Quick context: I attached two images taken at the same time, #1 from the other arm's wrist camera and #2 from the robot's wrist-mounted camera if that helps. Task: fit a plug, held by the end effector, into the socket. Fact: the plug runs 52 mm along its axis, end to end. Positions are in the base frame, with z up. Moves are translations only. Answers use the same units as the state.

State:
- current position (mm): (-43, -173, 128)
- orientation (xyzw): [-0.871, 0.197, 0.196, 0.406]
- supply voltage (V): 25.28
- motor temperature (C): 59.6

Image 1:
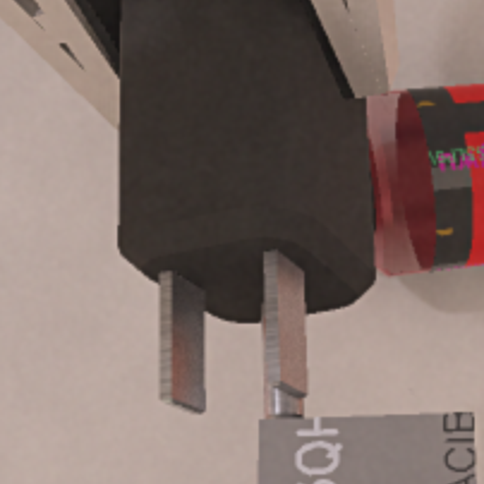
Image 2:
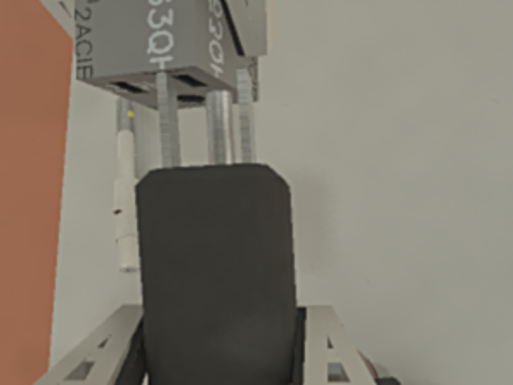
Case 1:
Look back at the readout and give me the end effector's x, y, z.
(-43, -173, 128)
